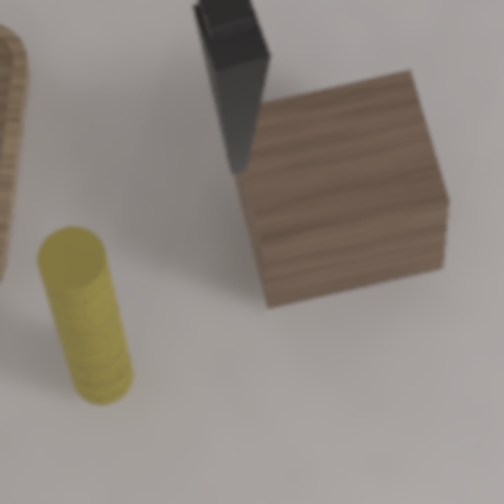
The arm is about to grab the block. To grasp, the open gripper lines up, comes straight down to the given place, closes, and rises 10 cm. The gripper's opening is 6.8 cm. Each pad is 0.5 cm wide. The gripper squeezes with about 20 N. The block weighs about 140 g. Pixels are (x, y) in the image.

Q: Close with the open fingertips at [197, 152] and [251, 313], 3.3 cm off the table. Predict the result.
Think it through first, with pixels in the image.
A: Way in: clear.
Between the pads: nothing. They close 0.7 cm to the side of it.
Answer: The fingers miss it, and close on air.
